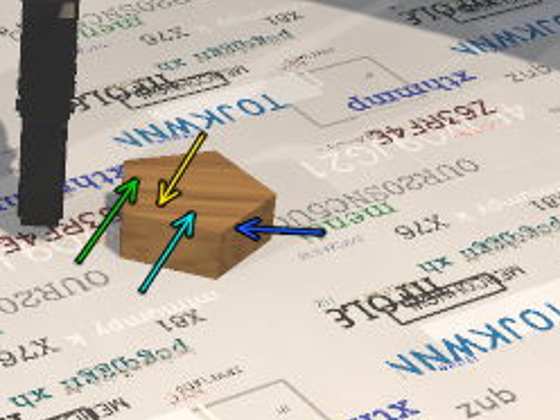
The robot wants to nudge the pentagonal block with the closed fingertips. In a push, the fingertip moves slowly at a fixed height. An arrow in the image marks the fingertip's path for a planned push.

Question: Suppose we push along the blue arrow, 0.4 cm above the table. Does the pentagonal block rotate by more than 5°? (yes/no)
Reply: no
